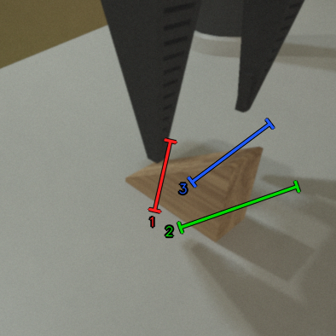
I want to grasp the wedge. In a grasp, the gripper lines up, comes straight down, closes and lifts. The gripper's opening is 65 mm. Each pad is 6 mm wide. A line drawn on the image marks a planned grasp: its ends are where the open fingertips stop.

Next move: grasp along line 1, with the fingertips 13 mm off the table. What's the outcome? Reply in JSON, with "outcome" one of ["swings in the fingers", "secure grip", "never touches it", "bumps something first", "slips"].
{"outcome": "slips"}
